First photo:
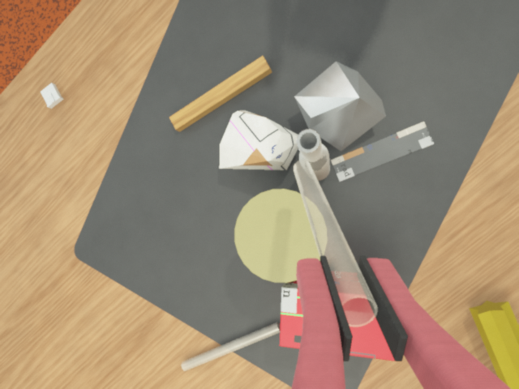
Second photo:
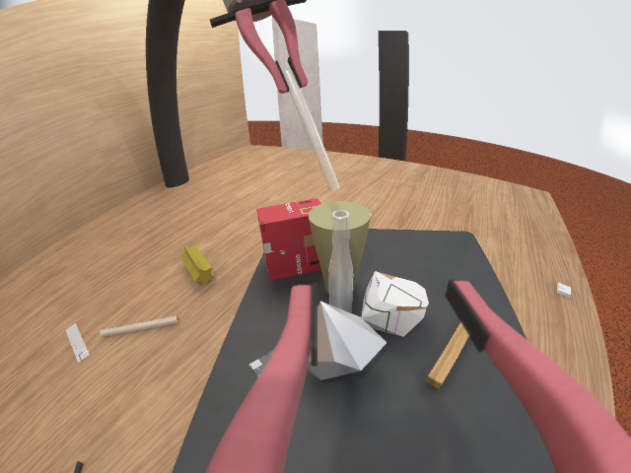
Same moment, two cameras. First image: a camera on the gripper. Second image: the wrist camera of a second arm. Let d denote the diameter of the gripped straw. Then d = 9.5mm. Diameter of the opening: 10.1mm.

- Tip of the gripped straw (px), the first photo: [302, 168]
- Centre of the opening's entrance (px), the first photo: [308, 140]
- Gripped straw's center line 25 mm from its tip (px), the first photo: [308, 184]
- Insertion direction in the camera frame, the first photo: [0.22, 0.03, 0.98]
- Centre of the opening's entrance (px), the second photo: [340, 213]
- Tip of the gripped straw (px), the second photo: [334, 189]
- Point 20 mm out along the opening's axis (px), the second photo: [340, 190]
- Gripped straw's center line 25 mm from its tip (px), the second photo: [324, 161]
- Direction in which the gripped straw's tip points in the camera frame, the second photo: [0.36, 0.92, 0.17]
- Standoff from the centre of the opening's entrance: 13.7 mm
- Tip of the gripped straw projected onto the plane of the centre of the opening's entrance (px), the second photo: [335, 204]
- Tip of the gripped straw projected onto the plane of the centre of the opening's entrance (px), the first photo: [304, 171]
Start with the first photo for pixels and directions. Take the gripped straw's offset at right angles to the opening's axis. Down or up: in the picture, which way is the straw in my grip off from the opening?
down
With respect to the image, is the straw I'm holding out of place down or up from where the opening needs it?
down
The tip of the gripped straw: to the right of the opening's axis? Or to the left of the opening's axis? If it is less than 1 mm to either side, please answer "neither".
Left
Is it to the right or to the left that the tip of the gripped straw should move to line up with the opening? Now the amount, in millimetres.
2.5 mm right
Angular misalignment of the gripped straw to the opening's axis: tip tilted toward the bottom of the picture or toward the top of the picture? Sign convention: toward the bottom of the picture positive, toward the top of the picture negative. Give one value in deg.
-25
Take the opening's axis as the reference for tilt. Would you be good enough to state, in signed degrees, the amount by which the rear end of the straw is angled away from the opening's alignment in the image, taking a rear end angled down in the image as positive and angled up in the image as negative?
+25°
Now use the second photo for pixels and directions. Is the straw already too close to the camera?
No
